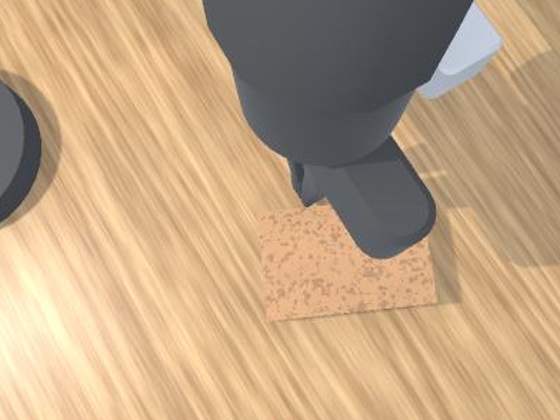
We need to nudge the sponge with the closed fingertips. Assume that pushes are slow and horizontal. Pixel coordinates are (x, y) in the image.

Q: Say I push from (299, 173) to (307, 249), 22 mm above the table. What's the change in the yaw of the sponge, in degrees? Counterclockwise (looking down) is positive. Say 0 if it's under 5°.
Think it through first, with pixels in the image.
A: In the image, it goes mostly down.
The center of mass is at (343, 259).
The push's line passes left of the center of mass.
Pushing down, left of the center of mass, turns it counterclockwise.
Answer: 26
